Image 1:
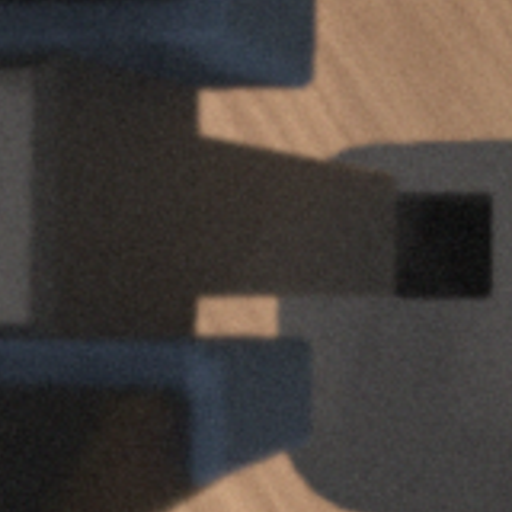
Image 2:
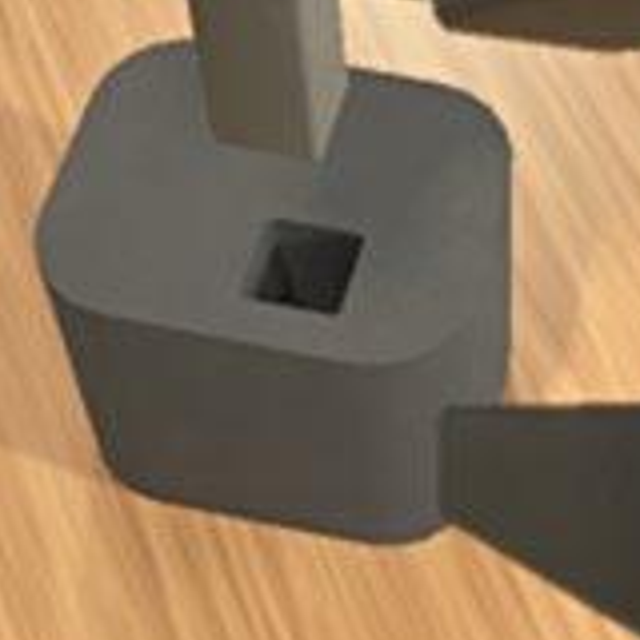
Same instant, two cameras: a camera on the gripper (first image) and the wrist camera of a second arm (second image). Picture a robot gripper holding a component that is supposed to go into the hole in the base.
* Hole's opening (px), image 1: (441, 245)
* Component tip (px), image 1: (339, 235)
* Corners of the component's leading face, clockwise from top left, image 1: (284, 174), (397, 171), (396, 297), (283, 296)
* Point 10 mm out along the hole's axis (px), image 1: (407, 242)
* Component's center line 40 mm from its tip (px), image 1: (89, 212)
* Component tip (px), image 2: (281, 111)
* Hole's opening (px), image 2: (302, 266)
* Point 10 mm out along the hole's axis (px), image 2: (295, 211)
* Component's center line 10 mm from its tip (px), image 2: (271, 44)
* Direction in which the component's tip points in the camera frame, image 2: [-0.04, 0.51, 0.86]
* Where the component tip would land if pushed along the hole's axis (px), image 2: (302, 266)
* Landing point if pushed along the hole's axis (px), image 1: (441, 244)

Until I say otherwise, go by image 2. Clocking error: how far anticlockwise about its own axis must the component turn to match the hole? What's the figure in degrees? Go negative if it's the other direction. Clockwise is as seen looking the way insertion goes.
0
